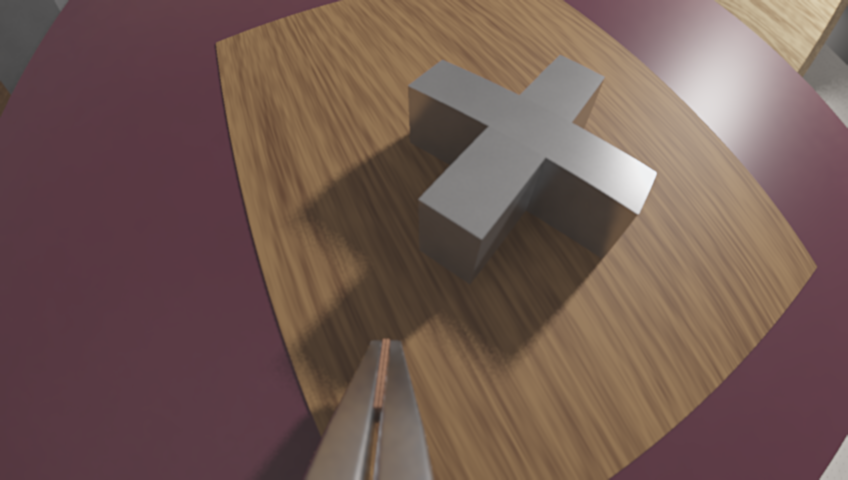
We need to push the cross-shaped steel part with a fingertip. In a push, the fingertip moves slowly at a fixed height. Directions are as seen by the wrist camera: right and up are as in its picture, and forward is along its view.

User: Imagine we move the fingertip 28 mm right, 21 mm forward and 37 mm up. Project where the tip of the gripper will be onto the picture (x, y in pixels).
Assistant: [478, 218]

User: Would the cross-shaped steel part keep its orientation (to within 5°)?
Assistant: Yes

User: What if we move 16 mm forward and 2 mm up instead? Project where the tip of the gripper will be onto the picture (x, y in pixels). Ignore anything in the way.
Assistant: [391, 326]

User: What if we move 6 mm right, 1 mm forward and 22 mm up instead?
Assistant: [406, 270]

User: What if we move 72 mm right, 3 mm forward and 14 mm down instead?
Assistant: [615, 379]
